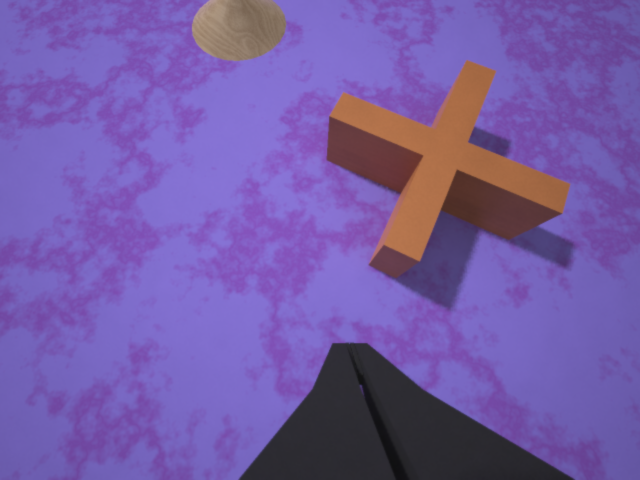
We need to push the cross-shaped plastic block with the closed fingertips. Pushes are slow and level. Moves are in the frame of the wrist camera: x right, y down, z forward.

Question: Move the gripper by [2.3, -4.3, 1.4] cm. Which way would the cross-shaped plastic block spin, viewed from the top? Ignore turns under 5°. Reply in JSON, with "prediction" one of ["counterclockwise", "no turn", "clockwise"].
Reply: {"prediction": "no turn"}

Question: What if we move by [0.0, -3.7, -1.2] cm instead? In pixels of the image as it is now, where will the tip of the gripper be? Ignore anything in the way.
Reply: [352, 259]

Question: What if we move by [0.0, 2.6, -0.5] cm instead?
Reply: [350, 417]

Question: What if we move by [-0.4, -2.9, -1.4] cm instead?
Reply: [343, 281]

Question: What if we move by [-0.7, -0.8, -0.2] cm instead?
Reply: [331, 328]
